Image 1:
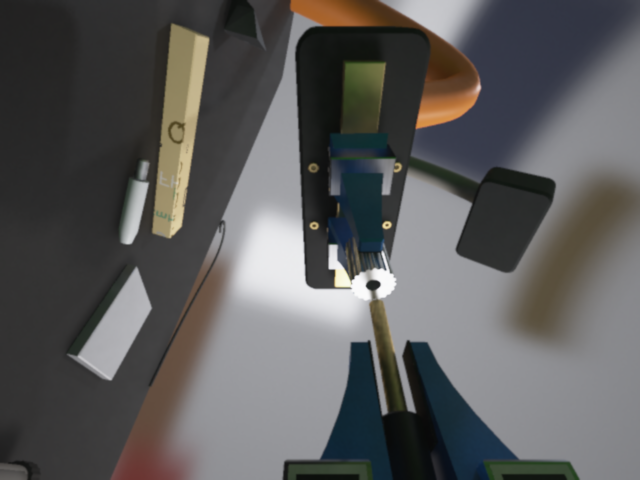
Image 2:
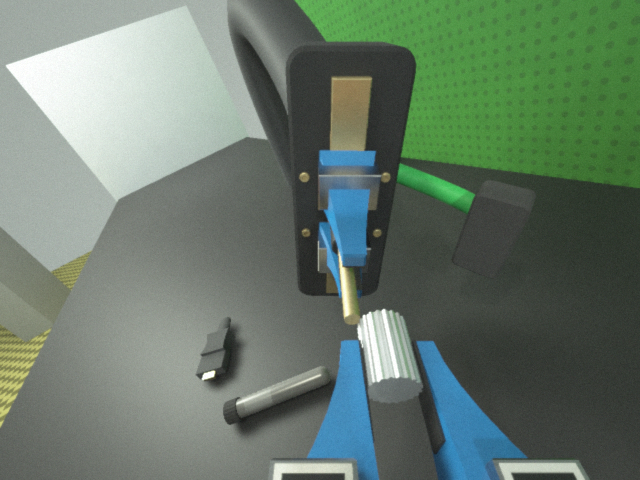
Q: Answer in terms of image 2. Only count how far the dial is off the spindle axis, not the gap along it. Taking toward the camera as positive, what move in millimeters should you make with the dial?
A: 4 mm
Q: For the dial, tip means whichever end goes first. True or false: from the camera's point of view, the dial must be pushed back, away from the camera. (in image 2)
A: False
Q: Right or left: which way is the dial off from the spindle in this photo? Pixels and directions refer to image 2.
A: It's off to the right.
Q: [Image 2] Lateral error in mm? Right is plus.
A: 9 mm
